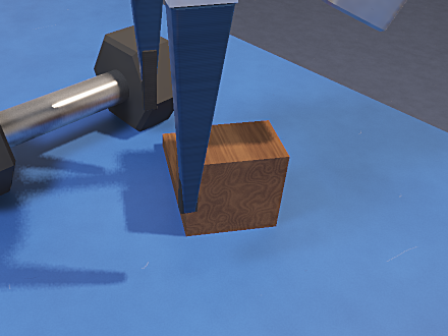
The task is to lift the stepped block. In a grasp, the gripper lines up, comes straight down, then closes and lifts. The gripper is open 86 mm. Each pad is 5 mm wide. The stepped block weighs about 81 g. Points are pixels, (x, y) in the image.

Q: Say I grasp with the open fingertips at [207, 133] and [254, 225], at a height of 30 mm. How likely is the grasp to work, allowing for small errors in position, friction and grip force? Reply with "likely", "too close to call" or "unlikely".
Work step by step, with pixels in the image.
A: Way in: clear.
The fingers overlap it by 22 mm from their tips.
Width at the pads: 36 mm
Once gripped, the pads press on it head-on.
Weight: about 81 g
Center of mass: [222, 173], 12 mm horizontally from the middle of where it's gripped
The pads can hold that.
Answer: likely
